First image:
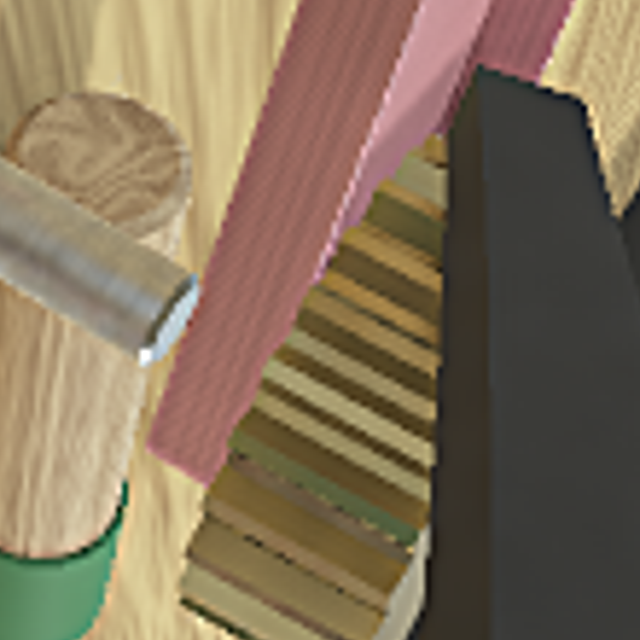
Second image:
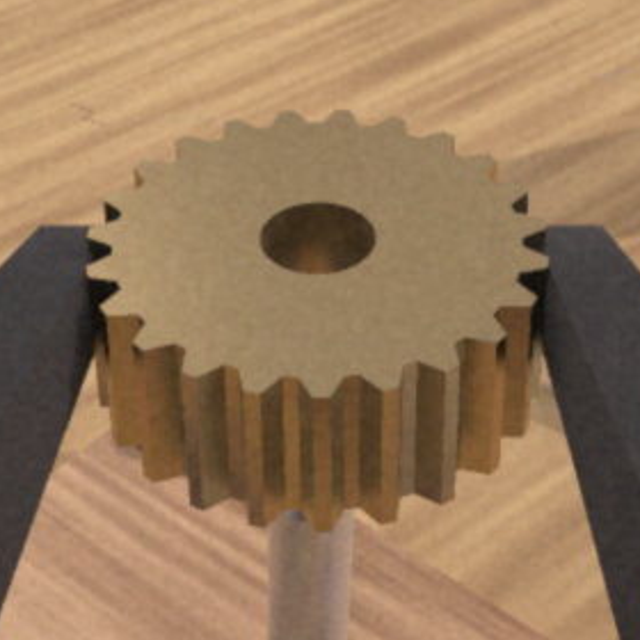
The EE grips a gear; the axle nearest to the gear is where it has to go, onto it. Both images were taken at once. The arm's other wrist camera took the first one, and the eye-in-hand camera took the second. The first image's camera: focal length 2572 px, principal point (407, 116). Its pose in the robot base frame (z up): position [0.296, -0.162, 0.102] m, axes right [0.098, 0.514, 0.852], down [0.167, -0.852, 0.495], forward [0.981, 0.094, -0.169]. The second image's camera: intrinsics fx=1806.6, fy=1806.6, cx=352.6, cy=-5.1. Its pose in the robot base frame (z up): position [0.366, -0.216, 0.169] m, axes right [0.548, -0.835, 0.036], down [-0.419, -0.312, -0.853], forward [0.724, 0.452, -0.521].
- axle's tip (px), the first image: (175, 324)
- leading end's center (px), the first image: (314, 369)
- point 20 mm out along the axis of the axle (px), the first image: (467, 502)
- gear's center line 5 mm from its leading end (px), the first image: (388, 409)
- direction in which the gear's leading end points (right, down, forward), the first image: [-0.87, -0.46, 0.17]
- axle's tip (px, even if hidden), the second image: (312, 484)
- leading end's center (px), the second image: (319, 365)
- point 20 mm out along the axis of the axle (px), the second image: (320, 269)
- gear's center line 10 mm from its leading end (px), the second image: (317, 254)
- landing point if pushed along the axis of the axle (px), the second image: (316, 445)
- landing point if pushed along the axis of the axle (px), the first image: (202, 301)
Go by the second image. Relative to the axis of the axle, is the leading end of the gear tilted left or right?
right
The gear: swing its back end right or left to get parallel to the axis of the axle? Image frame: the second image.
right
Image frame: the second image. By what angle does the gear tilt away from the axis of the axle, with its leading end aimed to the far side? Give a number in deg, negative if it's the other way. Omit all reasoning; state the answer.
-1.3
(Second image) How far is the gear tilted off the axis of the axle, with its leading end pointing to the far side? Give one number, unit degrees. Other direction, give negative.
-1.3
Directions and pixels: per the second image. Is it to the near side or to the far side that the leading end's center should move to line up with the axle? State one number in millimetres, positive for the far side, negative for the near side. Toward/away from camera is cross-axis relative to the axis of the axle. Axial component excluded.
-4
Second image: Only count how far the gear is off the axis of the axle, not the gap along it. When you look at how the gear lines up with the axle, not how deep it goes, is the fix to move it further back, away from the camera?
No
